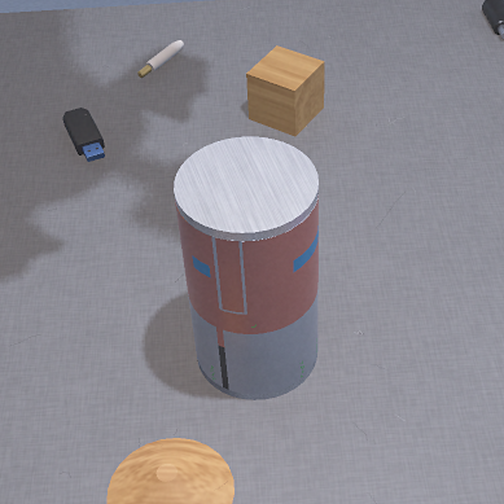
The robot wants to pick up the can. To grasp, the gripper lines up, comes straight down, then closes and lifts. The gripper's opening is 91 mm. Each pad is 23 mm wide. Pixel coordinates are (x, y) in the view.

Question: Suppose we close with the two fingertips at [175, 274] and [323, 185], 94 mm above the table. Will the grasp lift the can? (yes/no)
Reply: yes
